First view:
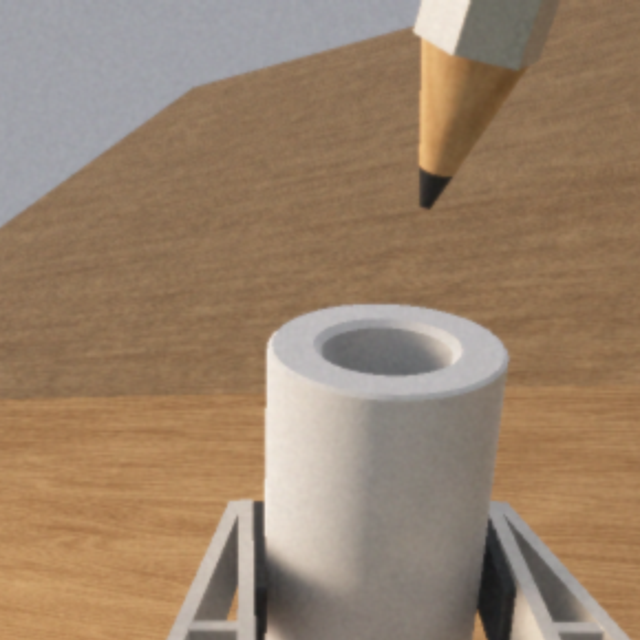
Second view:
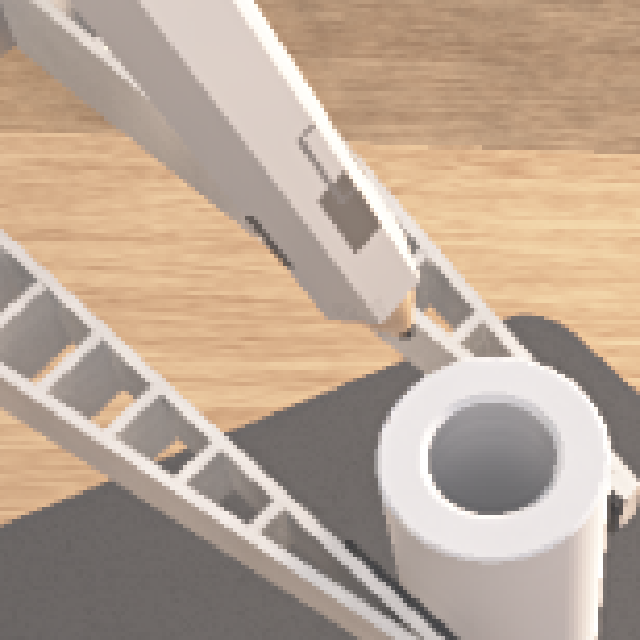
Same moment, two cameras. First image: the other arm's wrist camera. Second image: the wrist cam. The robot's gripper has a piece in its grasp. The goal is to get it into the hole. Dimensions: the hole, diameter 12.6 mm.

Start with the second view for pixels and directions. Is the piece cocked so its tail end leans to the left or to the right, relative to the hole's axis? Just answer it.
Left
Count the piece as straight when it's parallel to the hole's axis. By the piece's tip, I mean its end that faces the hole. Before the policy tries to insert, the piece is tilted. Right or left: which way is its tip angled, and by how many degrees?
Right, 12.6 degrees
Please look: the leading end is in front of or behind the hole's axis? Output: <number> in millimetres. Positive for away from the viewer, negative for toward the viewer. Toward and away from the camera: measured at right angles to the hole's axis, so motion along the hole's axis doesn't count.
5.8
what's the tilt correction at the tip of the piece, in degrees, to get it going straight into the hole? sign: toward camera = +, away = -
+4.0°
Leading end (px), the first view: (425, 206)
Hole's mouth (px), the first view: (387, 345)
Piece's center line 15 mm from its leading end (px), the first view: (485, 18)
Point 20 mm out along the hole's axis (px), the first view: (402, 129)
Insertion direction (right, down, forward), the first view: [0.00, 0.85, 0.52]
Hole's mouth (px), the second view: (490, 455)
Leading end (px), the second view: (407, 334)
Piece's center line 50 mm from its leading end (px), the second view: (201, 50)
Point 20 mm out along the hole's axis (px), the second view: (484, 358)
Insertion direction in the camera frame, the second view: [0.24, 0.41, 0.88]
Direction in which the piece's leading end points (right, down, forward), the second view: [0.44, 0.32, 0.84]
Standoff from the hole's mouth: 15.9 mm
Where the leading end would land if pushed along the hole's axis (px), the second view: (419, 411)
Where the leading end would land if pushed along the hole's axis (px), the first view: (410, 383)
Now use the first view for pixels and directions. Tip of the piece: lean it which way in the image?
Right
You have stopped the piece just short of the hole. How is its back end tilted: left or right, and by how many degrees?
Right, 12.7°
